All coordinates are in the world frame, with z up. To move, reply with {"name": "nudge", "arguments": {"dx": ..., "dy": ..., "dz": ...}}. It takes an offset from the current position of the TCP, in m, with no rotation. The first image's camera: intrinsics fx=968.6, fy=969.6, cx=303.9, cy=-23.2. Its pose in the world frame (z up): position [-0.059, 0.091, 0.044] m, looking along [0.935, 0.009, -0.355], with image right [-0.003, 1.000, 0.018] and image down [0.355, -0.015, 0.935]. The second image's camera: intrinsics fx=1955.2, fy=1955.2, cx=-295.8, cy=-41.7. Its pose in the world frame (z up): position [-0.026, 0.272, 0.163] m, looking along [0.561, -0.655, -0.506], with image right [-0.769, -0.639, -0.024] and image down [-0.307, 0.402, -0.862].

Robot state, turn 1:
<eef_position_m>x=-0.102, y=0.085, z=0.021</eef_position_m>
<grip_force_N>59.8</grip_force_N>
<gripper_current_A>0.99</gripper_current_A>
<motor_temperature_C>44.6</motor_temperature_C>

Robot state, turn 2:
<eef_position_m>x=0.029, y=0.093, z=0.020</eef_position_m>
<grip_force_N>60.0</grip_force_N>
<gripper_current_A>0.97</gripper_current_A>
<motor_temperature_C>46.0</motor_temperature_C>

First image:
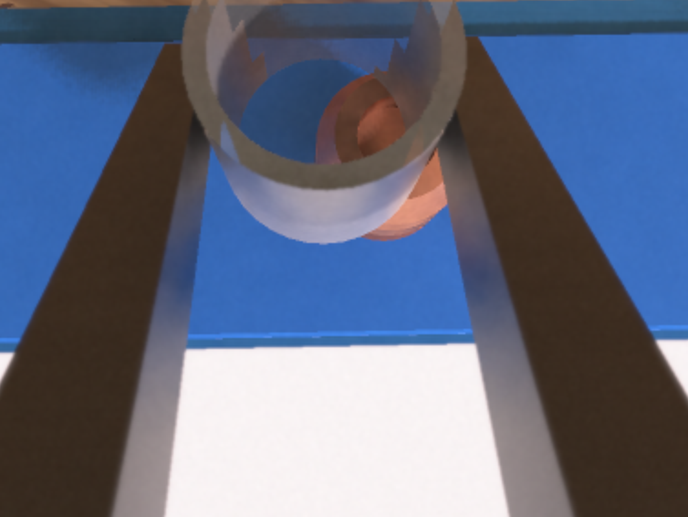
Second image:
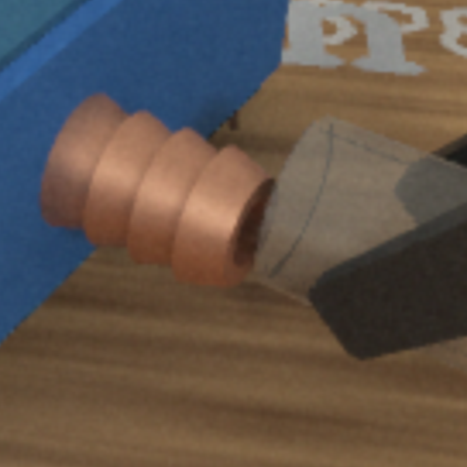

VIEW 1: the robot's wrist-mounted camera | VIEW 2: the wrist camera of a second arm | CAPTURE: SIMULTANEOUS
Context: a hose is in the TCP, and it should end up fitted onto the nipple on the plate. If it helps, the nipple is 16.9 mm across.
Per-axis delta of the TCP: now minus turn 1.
x=0.131, y=0.008, z=-0.001
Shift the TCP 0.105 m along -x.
{"name": "nudge", "arguments": {"dx": -0.105, "dy": 0.000, "dz": 0.000}}
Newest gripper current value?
0.97 A
